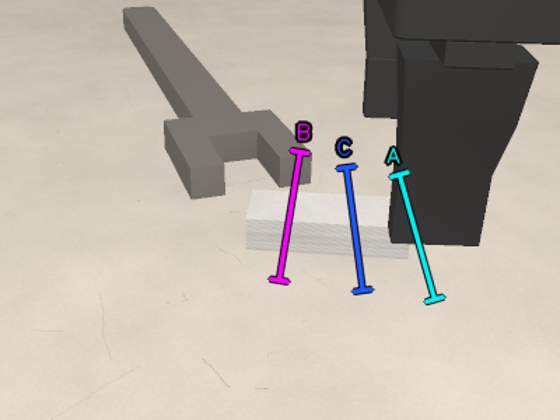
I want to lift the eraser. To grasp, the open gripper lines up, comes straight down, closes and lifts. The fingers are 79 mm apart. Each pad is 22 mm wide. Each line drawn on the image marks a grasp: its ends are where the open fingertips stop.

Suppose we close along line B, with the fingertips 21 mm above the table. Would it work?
No
